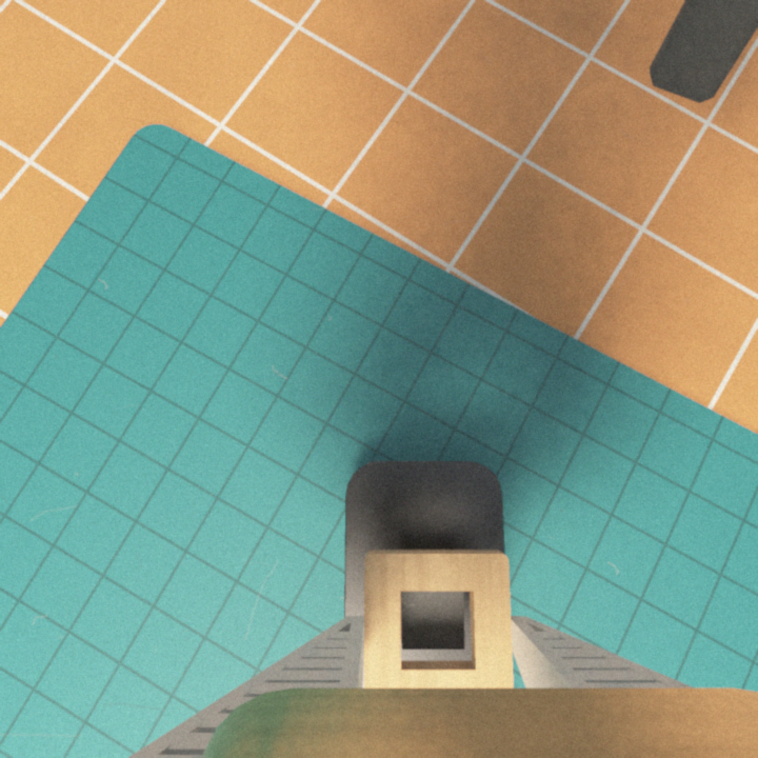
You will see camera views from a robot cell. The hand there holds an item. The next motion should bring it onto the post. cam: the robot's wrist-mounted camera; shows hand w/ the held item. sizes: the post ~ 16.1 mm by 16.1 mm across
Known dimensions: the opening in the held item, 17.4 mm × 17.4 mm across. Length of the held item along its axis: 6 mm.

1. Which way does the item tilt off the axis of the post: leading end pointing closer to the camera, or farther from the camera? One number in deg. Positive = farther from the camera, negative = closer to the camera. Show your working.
If it were straight, the item would be seen about 17° from end-on
It's seen about 17° from end-on
Its back end leans 17 - 17 = 0°
=> 0

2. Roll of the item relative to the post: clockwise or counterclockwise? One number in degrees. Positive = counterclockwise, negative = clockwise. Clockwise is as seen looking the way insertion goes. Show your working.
Across its leading end, its midline runs from (364, 622) to (505, 622)
Matched to the post, that would run from (364, 622) to (505, 622)
So it's rolled about 0°
=> 0

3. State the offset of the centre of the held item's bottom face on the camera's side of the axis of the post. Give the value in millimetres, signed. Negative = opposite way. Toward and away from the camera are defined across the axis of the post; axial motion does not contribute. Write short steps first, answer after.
Leading end at (435, 622), post at (433, 616)
Gap along the axis ≈ 6.8 mm
Pushed straight on, it lands at (432, 614)
Its miss has a component of 1.8 px closer to the camera
Scale that way ≈ 4.09 px/mm
Offset = 1.8 / 4.09 = 0.4 mm
=> 0.4
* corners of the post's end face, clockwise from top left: (401, 583), (463, 583), (465, 649), (402, 649)
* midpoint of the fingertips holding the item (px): (436, 627)
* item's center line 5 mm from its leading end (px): (437, 629)
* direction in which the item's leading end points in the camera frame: [0.00, 0.16, 0.99]
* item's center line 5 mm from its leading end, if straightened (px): (437, 629)
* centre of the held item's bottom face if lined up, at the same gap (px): (435, 624)
